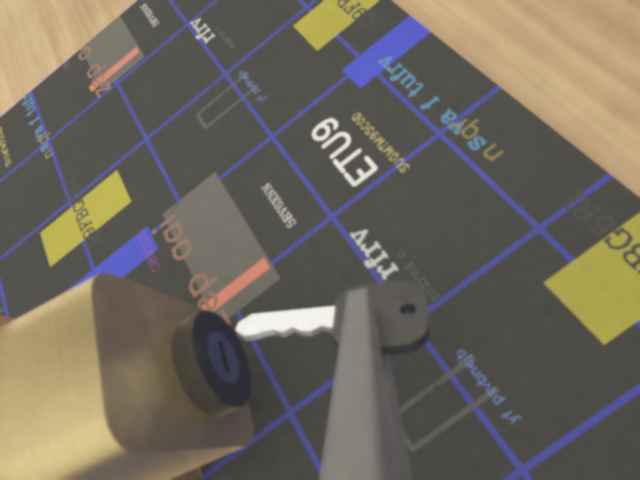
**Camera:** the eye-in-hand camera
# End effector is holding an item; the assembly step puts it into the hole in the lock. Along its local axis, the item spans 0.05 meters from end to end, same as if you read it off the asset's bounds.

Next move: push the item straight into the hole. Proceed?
Not yet. Tilt the item's tail end 19° toward the top of the picture, pivoting on its leading end. Twist it 34° anticlockwise, as seen from its tail end. Shift the item 0.0050 m toward the bottom of the picture. Then push it straight in.
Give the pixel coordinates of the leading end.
(238, 329)
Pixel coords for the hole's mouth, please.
(223, 357)
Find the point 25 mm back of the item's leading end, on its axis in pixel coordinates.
(328, 321)
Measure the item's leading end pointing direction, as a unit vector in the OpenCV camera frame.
[-0.97, 0.13, 0.21]
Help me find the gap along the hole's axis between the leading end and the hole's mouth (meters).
0.0070
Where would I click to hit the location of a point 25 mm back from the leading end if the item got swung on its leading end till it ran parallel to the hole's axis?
(319, 289)
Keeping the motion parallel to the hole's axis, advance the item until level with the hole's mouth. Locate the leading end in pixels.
(216, 339)
